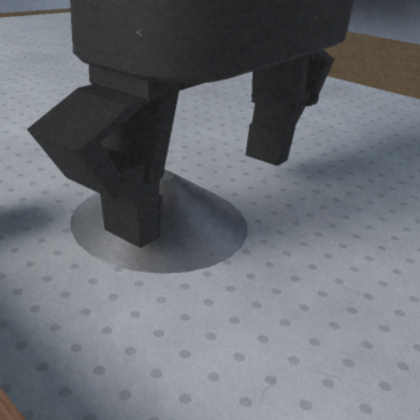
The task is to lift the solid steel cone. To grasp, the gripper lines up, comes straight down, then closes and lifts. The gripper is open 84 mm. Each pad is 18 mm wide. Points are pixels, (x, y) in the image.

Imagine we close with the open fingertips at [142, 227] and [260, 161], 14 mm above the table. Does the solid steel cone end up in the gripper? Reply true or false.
false
